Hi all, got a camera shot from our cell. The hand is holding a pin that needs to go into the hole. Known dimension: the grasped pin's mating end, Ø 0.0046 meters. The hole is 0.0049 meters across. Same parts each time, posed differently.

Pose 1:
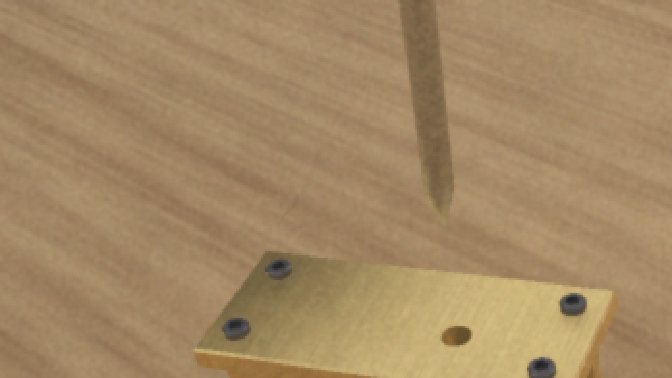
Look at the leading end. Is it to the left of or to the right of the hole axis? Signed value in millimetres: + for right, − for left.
1.6
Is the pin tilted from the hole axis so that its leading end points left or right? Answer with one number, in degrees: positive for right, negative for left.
-4
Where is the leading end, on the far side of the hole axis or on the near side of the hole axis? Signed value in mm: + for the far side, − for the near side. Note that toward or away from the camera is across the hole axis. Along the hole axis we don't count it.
2.6

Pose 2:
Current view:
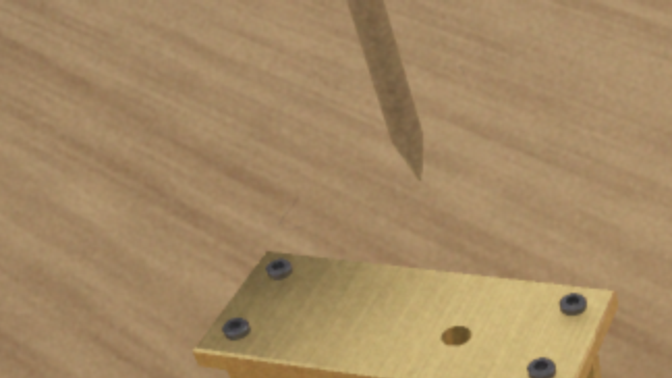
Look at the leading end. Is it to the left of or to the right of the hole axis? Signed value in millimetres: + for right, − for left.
-0.3
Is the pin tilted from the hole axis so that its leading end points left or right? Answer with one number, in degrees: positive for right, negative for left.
4
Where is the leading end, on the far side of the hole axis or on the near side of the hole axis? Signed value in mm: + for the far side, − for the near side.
1.2

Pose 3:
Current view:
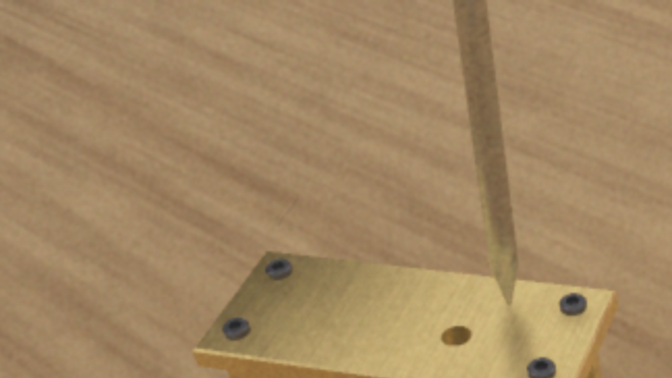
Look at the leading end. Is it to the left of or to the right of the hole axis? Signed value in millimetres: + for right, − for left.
9.2
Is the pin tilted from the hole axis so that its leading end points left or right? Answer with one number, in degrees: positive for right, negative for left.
-2
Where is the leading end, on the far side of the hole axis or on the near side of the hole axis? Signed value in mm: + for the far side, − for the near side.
5.1

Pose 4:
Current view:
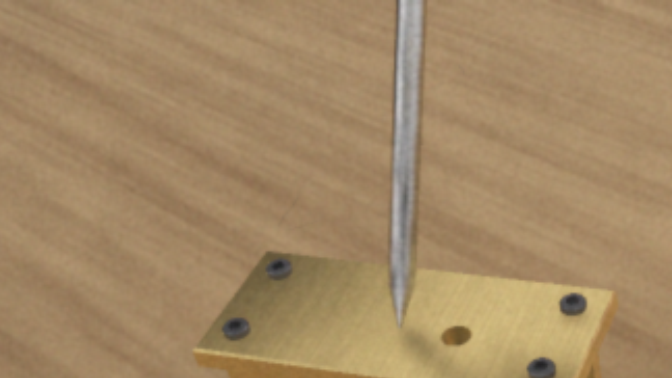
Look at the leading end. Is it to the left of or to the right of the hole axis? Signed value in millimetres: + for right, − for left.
-8.4
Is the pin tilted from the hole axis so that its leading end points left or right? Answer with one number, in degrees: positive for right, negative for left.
-16
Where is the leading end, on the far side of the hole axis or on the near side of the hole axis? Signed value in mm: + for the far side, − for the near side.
4.7

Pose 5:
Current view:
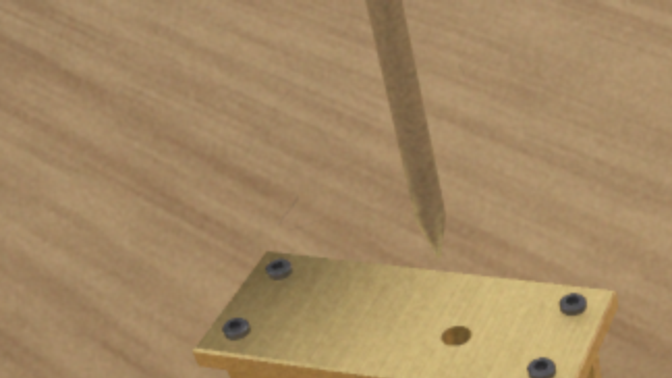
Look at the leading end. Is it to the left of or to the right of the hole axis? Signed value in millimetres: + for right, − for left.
0.0
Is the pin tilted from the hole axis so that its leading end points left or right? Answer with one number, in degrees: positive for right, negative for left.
0
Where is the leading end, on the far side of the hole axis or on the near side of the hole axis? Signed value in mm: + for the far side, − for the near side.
0.0

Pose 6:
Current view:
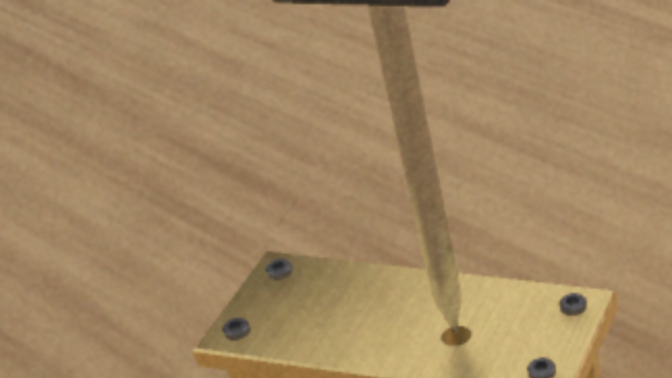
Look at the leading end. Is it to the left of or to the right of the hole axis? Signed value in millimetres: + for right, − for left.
-0.1
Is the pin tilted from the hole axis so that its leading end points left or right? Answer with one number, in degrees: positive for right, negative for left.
0
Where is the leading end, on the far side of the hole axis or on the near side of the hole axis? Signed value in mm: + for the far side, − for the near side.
0.0

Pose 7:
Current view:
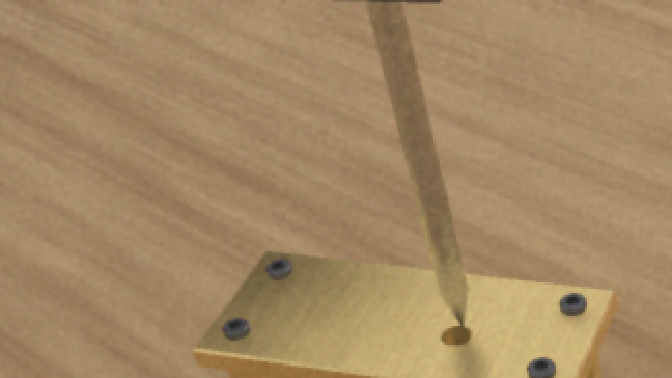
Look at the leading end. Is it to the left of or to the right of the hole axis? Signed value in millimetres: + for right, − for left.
1.3
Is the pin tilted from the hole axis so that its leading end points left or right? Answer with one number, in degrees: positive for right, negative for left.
2
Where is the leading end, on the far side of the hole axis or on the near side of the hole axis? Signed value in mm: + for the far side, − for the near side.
2.2

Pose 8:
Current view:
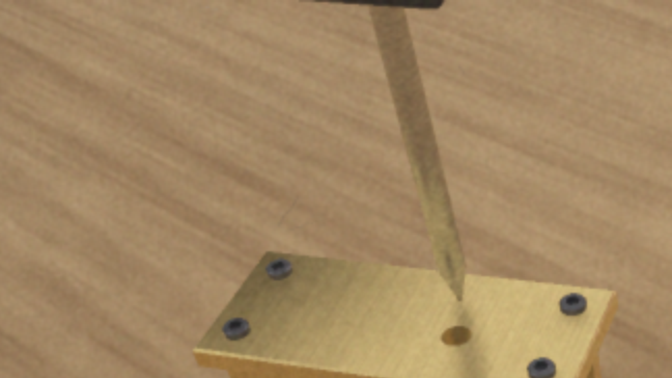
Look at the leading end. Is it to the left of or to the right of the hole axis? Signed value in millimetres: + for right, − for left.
1.8
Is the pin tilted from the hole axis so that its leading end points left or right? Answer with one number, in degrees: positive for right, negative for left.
2
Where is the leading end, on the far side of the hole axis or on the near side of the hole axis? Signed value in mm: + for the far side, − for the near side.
8.6
